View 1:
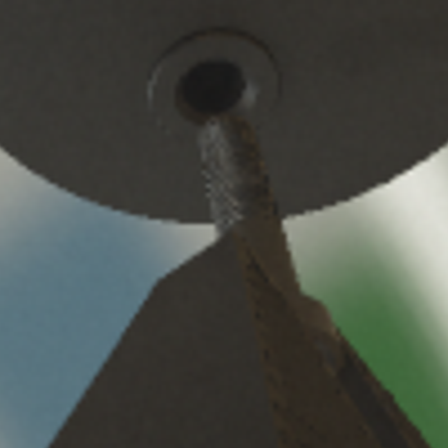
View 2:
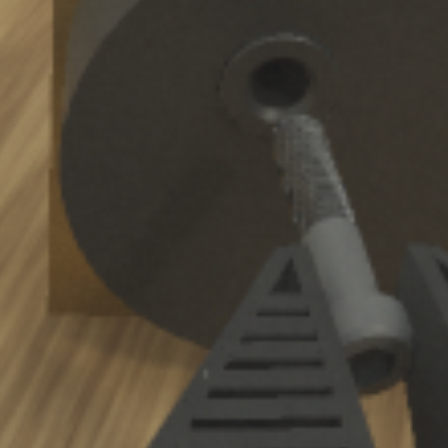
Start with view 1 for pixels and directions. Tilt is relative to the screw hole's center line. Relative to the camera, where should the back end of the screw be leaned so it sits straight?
Away from the camera
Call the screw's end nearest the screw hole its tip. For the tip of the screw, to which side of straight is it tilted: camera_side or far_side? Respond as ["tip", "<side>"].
["tip", "far_side"]
